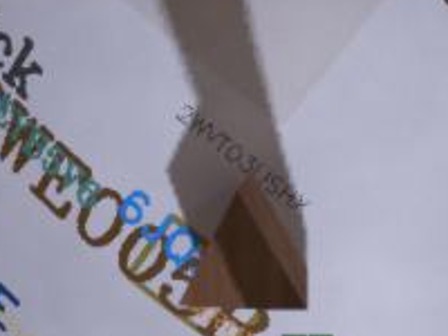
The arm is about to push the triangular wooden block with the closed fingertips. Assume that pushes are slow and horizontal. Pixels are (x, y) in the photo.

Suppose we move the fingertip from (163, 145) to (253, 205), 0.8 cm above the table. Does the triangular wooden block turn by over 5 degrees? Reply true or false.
true
